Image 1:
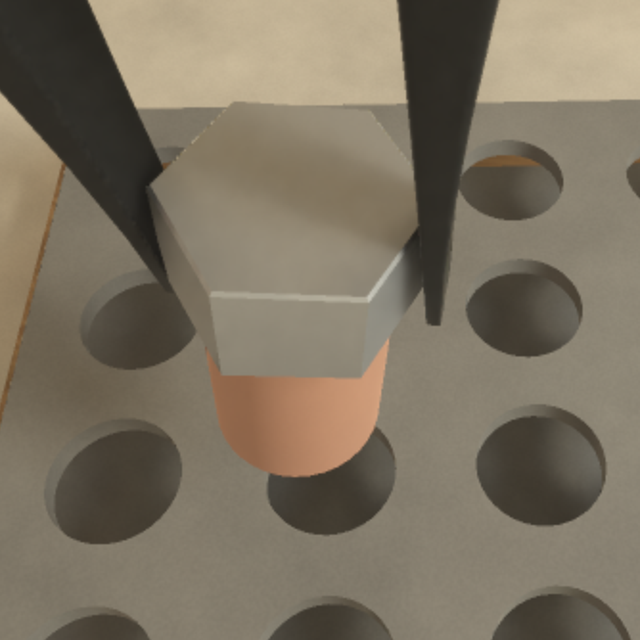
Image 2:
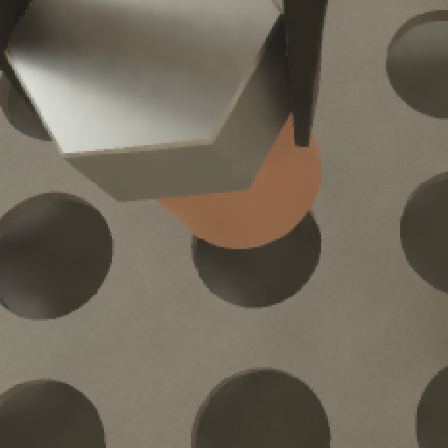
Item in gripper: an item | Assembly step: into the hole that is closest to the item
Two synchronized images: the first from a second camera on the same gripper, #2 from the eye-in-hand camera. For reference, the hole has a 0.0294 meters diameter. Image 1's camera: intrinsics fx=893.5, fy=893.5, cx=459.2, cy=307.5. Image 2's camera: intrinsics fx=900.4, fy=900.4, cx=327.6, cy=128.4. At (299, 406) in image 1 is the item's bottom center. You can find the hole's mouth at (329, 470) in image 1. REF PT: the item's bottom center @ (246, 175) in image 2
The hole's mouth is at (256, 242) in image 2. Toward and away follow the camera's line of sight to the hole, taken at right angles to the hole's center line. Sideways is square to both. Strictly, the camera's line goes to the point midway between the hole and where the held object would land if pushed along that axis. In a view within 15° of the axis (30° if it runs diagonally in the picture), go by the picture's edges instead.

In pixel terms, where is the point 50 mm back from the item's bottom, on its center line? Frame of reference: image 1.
(297, 242)

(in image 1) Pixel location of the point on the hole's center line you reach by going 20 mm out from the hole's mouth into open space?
(320, 431)

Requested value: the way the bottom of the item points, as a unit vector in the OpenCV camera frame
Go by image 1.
[-0.14, 0.55, 0.82]

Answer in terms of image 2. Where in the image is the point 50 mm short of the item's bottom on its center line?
(164, 64)

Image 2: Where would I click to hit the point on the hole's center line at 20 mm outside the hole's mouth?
(246, 219)

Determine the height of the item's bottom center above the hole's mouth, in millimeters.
38 mm

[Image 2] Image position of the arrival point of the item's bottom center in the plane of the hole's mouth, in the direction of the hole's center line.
(264, 227)

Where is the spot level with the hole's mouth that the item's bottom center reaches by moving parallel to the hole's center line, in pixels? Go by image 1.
(320, 485)

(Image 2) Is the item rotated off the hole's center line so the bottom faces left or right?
Right

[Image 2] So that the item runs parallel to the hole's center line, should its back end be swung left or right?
Right

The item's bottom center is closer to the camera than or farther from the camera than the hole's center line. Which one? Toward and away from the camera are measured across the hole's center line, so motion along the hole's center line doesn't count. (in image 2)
Farther

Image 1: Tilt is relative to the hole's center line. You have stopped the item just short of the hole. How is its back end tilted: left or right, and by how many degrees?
Right, 7°

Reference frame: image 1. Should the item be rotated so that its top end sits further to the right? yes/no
no
